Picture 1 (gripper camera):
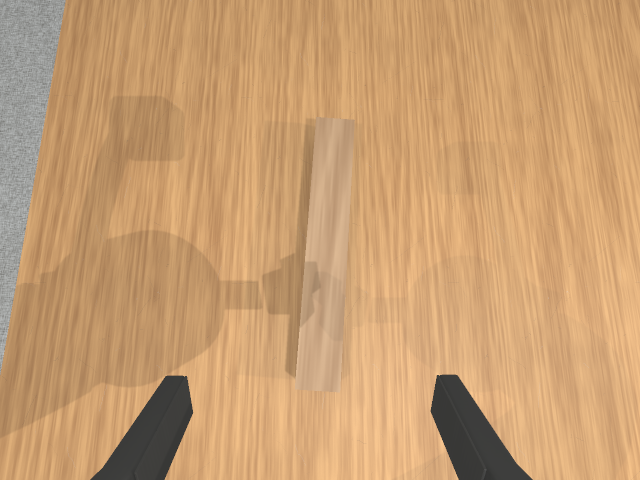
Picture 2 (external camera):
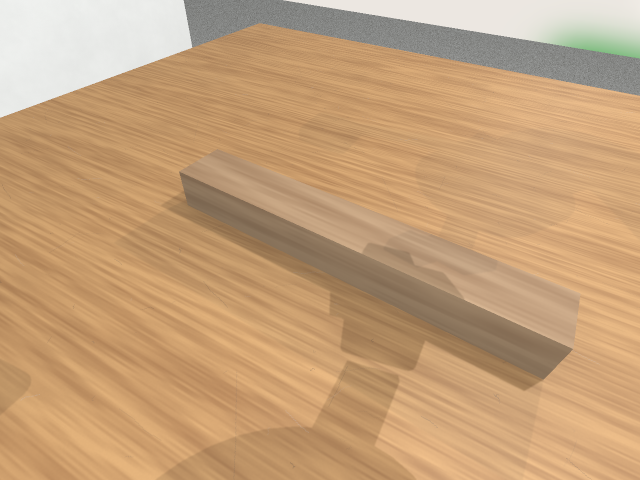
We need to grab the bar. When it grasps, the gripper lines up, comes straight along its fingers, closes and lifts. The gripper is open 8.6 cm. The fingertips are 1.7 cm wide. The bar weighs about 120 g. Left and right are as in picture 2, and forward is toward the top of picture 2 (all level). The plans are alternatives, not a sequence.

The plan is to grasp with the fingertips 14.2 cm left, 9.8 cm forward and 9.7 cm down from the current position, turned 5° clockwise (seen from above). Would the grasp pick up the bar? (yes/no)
no

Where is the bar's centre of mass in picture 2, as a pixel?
(347, 241)

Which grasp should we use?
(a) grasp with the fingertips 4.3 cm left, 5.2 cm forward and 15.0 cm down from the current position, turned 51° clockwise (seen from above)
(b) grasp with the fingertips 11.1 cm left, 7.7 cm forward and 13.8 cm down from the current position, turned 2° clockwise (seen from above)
(b)

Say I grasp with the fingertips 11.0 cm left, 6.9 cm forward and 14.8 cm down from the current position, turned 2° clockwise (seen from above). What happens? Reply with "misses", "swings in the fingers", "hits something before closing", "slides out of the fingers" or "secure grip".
secure grip

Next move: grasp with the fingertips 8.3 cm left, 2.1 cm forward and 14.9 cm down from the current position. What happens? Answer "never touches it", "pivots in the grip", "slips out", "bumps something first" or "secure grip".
bumps something first

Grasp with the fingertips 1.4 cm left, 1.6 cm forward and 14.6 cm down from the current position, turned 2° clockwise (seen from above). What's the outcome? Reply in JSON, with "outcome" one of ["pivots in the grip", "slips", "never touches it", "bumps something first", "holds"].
{"outcome": "holds"}

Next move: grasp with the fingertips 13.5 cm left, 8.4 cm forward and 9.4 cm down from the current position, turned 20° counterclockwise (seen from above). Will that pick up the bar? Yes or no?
No
